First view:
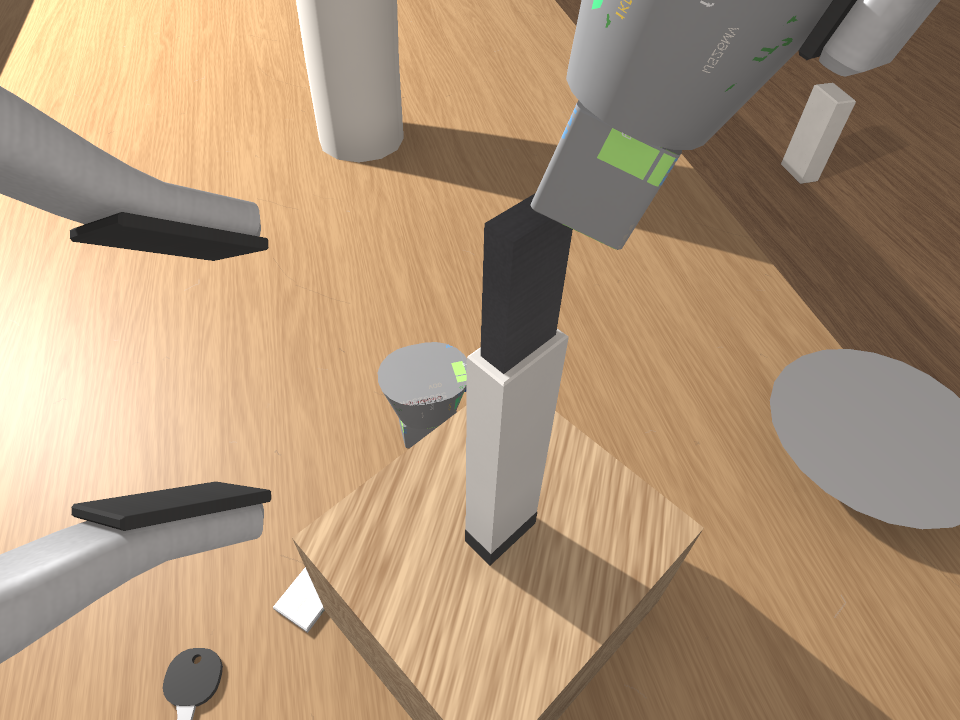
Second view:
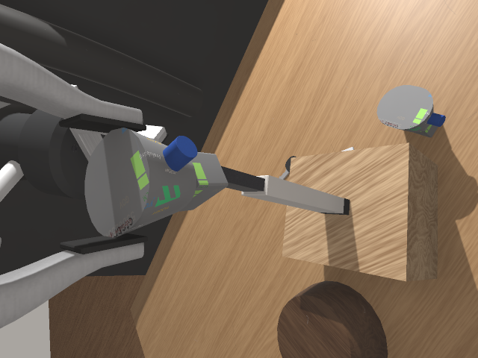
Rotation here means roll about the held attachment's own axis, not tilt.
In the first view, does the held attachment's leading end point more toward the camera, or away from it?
away

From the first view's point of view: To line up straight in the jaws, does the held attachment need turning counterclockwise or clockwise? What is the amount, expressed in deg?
clockwise, 27 deg
